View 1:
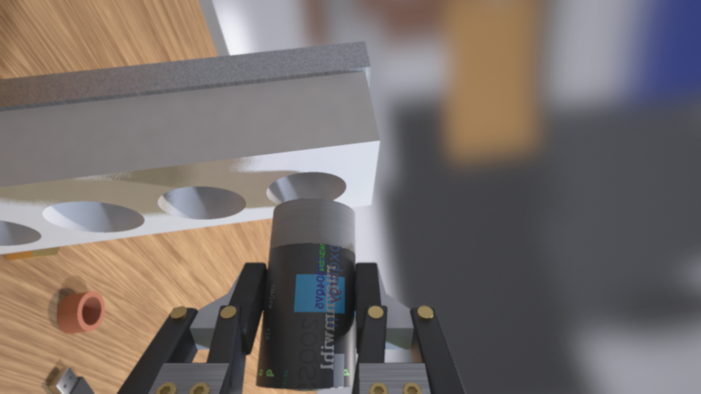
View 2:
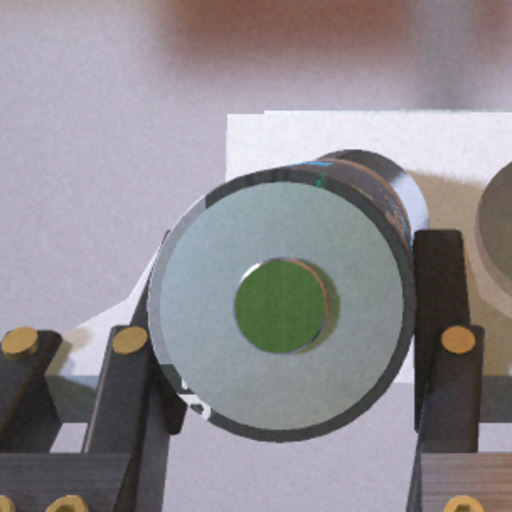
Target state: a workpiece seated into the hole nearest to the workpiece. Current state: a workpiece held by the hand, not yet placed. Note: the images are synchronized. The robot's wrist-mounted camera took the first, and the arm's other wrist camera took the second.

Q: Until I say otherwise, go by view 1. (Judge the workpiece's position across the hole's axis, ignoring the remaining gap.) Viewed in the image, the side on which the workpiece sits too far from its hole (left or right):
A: Right
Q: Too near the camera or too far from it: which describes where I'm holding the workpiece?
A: Too near the camera.
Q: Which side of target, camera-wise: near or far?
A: Near.
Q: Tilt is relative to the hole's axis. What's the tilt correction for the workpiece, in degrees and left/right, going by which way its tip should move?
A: 8° left
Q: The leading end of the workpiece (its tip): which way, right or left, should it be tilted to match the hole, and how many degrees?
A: Left, 8°
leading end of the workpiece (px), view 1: (314, 213)
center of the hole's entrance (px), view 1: (307, 191)
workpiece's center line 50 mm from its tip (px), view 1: (308, 348)
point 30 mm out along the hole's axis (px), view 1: (314, 260)
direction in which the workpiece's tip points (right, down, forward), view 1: [0.00, -0.91, 0.42]
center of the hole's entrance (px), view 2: (352, 226)
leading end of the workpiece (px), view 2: (330, 240)
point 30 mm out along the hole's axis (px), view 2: (316, 245)
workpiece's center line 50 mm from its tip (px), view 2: (294, 287)
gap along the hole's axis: 11.3 mm
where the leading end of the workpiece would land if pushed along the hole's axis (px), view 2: (342, 233)
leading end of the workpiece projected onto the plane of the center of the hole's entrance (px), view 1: (312, 189)
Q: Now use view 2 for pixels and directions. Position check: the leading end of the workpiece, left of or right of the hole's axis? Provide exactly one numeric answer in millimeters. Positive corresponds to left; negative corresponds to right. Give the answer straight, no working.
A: 2.2
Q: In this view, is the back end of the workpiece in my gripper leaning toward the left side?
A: No
